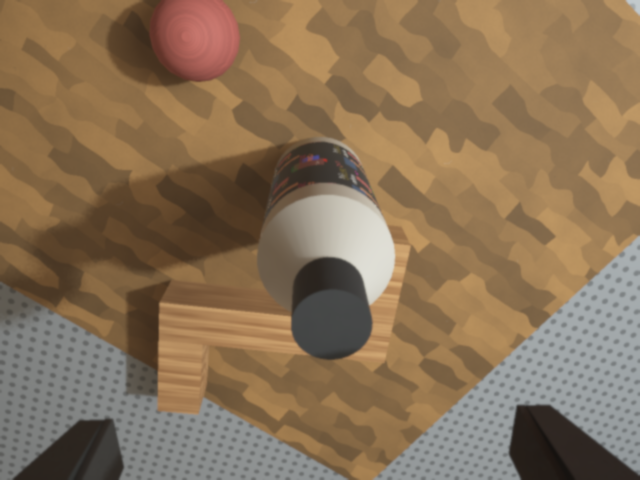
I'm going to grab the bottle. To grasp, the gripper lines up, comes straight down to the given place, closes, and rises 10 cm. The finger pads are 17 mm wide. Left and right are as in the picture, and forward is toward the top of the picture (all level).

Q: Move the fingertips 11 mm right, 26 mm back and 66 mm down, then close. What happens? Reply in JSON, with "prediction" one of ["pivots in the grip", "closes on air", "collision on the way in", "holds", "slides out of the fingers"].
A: {"prediction": "closes on air"}
